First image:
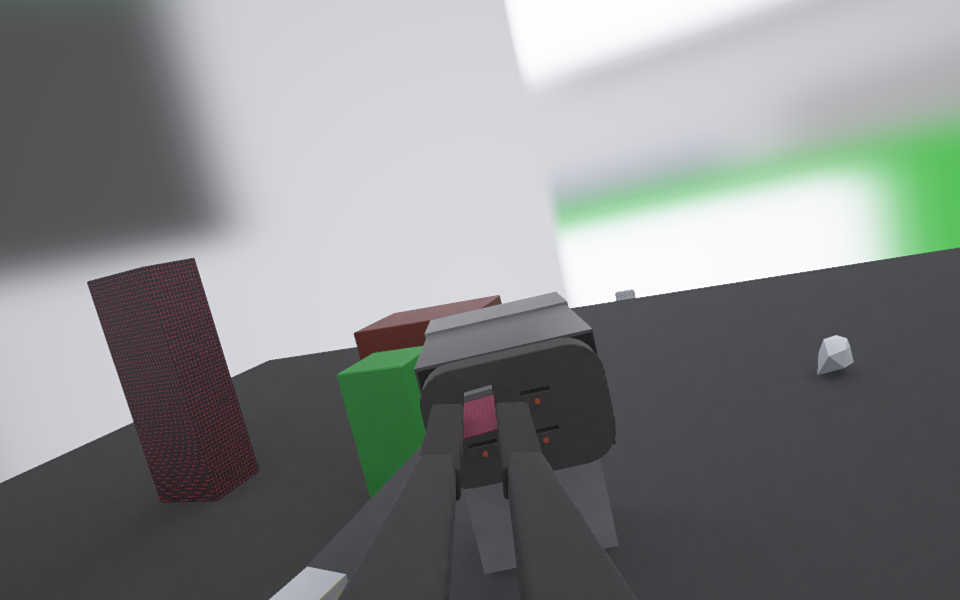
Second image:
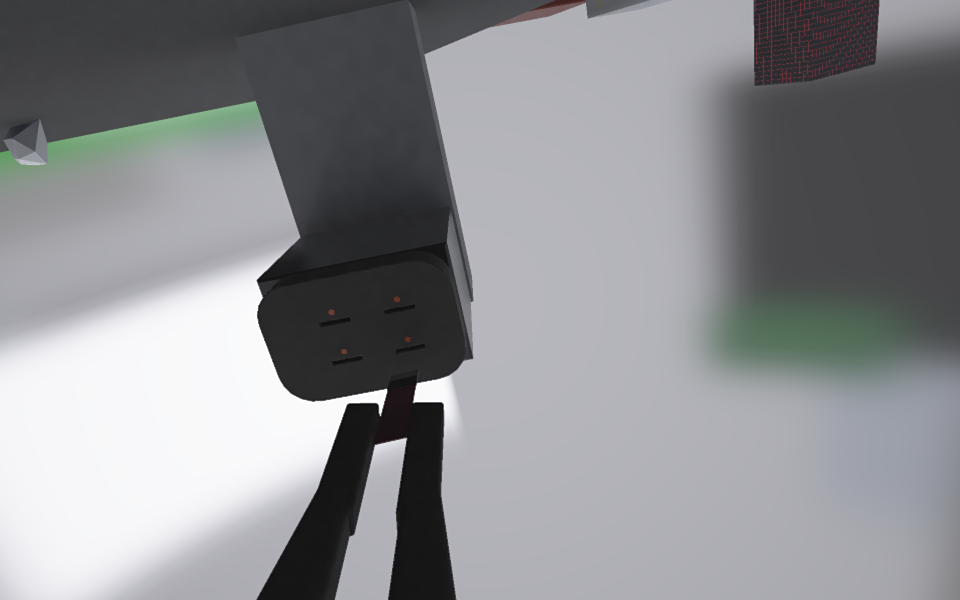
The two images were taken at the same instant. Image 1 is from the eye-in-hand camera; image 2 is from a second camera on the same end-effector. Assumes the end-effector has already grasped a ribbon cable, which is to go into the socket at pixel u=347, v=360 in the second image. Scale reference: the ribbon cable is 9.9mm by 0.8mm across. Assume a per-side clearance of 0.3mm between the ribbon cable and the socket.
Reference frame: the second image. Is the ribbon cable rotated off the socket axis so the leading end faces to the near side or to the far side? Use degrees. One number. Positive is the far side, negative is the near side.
+0.4
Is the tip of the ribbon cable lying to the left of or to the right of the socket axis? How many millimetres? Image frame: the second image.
20 mm right
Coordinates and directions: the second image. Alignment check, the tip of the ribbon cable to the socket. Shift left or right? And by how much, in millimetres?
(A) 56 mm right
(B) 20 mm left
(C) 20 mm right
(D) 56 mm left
B
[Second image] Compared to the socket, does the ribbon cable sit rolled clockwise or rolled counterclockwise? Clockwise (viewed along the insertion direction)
Counterclockwise
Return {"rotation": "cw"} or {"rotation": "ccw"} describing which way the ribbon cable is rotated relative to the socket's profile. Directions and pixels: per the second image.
{"rotation": "ccw"}
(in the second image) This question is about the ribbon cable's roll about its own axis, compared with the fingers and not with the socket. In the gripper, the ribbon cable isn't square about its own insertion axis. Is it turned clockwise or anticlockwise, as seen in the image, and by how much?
anticlockwise, 14.7°
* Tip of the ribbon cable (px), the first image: [478, 389]
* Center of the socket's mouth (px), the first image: [535, 391]
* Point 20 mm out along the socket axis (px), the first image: [542, 410]
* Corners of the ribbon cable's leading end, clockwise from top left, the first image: [463, 392], [491, 384], [492, 386], [464, 394]
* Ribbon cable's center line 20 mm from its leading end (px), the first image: [479, 410]
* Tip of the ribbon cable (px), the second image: [405, 373]
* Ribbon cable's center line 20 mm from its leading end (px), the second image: [398, 404]
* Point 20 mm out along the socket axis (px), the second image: [335, 390]
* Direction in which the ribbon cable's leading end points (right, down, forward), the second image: [-0.01, -0.35, 0.94]
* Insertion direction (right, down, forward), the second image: [-0.03, -0.37, 0.93]
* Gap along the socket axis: 5 mm
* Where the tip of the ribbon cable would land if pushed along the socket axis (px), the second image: [406, 366]
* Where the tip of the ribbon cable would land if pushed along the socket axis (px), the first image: [477, 385]
